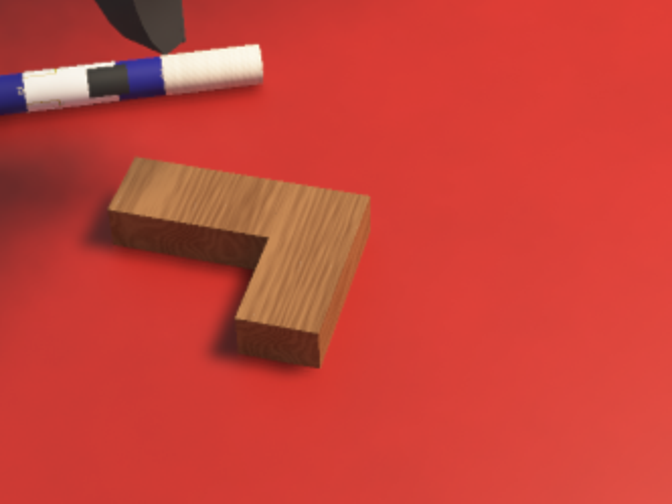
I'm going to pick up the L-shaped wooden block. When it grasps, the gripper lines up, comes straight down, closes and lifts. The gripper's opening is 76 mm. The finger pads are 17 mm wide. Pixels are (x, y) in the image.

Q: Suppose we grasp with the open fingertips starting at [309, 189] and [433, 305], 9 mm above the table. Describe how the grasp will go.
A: It slips out as the fingers close.
